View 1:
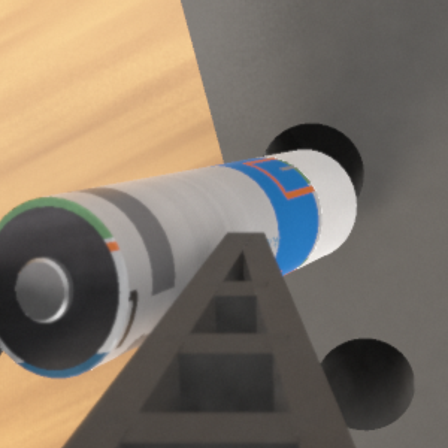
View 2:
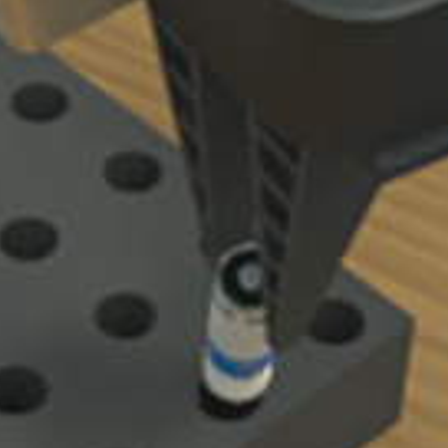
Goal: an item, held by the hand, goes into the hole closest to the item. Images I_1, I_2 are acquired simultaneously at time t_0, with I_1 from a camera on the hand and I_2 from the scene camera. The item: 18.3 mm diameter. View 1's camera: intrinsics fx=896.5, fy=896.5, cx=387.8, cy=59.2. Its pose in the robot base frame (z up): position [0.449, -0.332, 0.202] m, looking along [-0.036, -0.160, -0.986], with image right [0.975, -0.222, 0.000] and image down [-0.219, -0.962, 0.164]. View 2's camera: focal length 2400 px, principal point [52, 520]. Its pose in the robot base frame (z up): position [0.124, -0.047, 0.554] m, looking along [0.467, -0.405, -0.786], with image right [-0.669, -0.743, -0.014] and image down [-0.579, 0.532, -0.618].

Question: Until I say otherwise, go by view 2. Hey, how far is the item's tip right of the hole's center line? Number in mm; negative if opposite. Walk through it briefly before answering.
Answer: Leading end at [236, 369], hole at [228, 397]
Gap along the axis ≈ 10.5 mm
Pushed straight in, it lands at [235, 394]
Its miss has a component of 6.4 px right
Scale that way ≈ 3.58 px/mm
Offset = 6.4 / 3.58 = 1.8 mm
Final answer: 1.8

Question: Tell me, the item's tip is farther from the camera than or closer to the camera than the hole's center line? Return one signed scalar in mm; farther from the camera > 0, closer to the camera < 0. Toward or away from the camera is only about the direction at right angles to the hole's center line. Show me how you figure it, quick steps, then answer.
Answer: View 2: leading end at [236, 369], hole at [228, 397]
View 1: leading end at [306, 203], hole at [312, 173]
Let g be the gap along the axis, d the offset away from view 2's camera, and s the offset to the right in view 2
s ≈ 1.8 mm
In view 2 it looks 7.8 mm out along the axis: 0.66 g + 0.75 d = 7.8
In view 1 it looks 0.5 mm across the axis (right is positive): 0.95 d - 0.32 s = 0.5
Solving: g = 10.5 mm, d = 1.1 mm
Final answer: 1.1

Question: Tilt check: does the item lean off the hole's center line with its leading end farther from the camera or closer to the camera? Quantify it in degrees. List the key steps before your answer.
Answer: If it were straight, the item would be seen about 42° from end-on
It's seen about 21° from end-on
Its tail end leans 42 - 21 = 21° closer to the camera, so its leading end points farther from the camera
Final answer: 21° farther
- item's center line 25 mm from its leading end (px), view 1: [236, 226]
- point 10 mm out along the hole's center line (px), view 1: [307, 190]
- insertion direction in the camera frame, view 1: [0.00, -0.16, 0.99]
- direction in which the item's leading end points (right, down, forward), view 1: [0.31, 0.02, 0.95]
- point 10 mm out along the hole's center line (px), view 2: [230, 373]
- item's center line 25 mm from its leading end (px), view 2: [242, 336]
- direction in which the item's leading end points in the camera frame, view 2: [0.01, 0.29, 0.96]
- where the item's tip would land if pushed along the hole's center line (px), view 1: [312, 184]
